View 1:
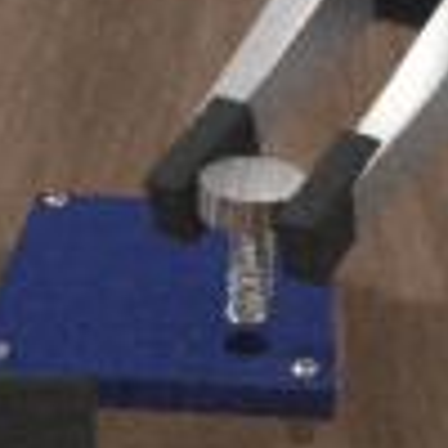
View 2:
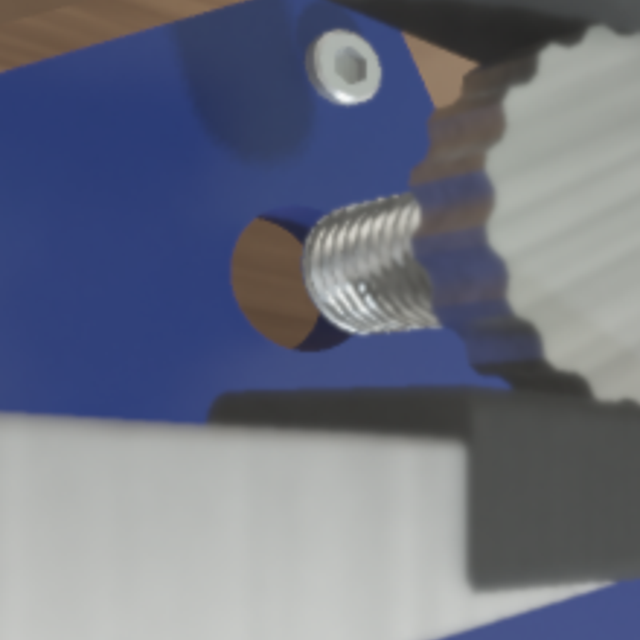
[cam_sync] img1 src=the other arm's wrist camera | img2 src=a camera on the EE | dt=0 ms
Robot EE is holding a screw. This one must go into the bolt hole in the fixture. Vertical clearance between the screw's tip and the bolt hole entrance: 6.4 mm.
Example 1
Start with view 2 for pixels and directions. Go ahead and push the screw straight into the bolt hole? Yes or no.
Yes. It's lined up and straight, so slide it straight in.

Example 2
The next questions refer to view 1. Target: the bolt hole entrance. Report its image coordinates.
x=247, y=343

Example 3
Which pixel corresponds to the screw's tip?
x=248, y=315

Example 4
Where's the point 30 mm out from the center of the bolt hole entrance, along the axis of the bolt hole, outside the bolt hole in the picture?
x=253, y=199

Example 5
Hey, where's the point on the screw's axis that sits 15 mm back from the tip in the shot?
x=250, y=243

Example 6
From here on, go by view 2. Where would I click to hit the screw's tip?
x=360, y=271

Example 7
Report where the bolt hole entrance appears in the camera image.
x=304, y=279

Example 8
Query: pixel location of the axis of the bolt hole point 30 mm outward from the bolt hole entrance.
x=596, y=228

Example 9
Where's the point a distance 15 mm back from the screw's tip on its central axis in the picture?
x=503, y=247

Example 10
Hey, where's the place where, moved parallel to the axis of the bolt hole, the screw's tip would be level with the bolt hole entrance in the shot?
x=307, y=280

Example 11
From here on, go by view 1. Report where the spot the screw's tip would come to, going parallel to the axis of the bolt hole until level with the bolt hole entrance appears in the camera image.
x=246, y=344
